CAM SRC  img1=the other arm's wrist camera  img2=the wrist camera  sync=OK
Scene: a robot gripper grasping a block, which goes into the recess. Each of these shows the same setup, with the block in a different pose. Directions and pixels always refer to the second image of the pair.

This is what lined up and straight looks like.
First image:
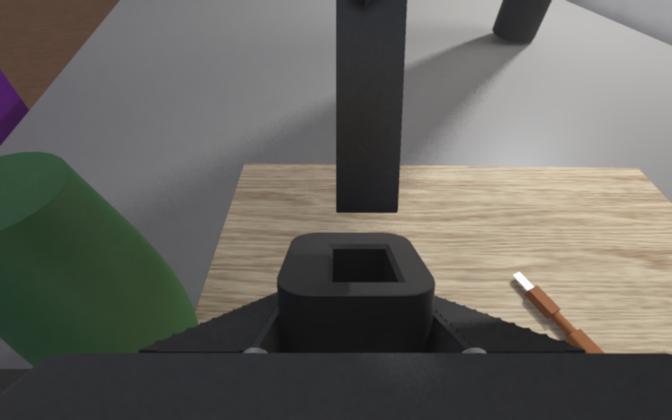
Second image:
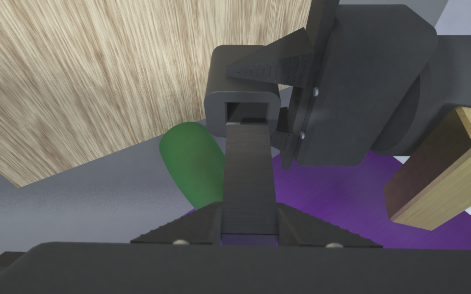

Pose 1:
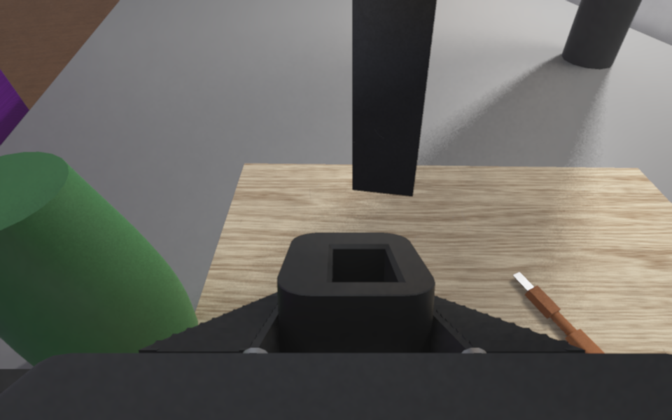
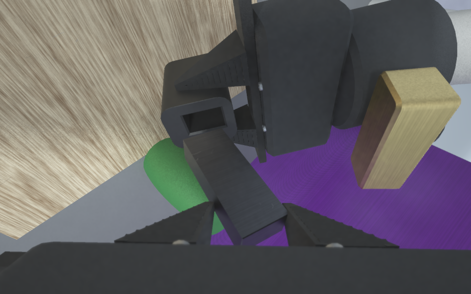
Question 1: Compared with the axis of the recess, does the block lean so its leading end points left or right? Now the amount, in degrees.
left, 21 degrees
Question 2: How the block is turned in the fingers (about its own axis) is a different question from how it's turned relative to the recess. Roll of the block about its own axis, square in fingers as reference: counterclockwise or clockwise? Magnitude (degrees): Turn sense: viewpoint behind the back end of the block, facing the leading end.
clockwise, 5 degrees
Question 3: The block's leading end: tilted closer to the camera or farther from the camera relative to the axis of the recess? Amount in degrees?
farther, 2 degrees
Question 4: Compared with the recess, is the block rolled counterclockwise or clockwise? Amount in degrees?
clockwise, 15 degrees
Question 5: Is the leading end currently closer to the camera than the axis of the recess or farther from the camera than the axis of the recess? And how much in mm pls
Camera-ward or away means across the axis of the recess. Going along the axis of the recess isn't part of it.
closer, 6 mm
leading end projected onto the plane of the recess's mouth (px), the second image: (200, 114)

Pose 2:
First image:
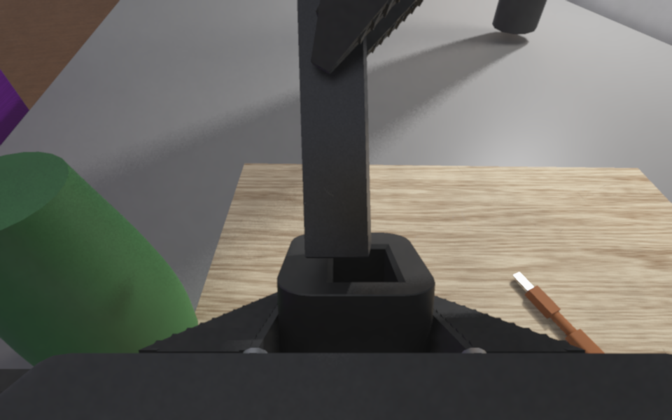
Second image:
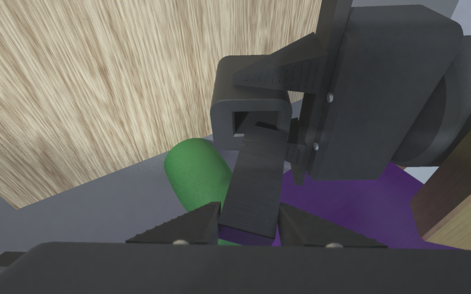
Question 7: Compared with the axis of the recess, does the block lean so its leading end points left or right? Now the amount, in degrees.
right, 12 degrees
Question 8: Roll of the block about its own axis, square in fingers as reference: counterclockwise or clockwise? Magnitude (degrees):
clockwise, 5 degrees
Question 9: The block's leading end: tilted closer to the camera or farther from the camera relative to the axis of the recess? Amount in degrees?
0 degrees
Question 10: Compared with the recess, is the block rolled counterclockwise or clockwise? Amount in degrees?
clockwise, 7 degrees
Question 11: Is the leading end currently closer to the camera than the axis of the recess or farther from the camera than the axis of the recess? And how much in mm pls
farther, 6 mm
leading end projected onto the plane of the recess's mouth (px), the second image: (264, 131)
